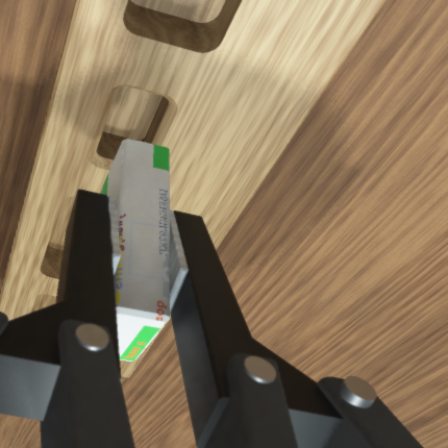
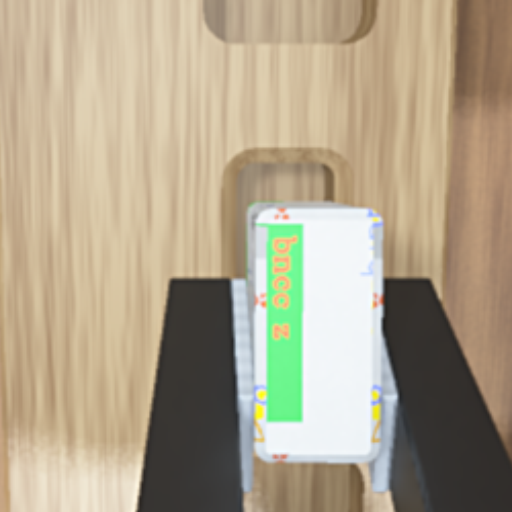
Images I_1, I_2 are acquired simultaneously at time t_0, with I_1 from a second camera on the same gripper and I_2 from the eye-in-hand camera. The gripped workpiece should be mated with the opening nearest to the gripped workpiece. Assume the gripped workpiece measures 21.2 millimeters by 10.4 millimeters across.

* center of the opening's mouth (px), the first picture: [130, 133]
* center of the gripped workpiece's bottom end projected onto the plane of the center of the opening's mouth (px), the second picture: [279, 272]
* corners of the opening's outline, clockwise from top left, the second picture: [237, 164], [338, 163], [334, 346], [236, 347]
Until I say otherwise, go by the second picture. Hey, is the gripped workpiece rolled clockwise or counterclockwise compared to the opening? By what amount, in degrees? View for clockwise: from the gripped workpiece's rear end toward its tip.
0°
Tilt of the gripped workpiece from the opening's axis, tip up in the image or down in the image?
down
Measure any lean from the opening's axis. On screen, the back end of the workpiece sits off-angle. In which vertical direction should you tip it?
Down
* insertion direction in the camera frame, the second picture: [-0.04, -0.19, 0.98]
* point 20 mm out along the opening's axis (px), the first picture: [124, 193]
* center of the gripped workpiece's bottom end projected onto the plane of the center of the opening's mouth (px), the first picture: [136, 128]
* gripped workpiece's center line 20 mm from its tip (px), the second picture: [303, 312]
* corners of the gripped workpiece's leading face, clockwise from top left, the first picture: [126, 138], [166, 146], [138, 199], [103, 191]
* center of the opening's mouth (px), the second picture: [286, 256]
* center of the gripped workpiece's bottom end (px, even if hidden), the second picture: [292, 294]
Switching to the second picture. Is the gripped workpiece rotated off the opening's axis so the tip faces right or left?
right
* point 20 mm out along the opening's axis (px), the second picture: [306, 285]
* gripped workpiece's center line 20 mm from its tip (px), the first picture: [129, 246]
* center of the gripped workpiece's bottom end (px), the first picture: [133, 170]
